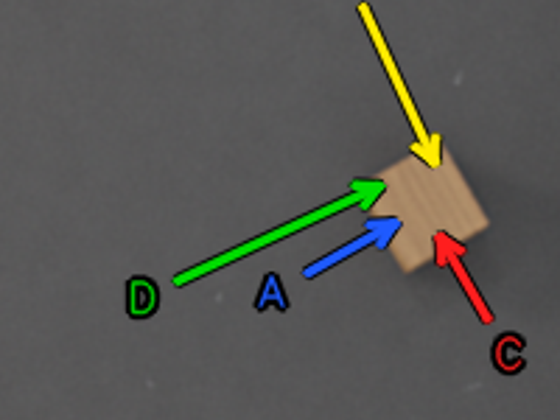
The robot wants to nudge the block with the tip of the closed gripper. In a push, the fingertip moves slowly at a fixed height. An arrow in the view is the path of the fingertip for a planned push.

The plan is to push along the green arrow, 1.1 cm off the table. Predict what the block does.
It slides, and turns clockwise by about 30° (seen from above).
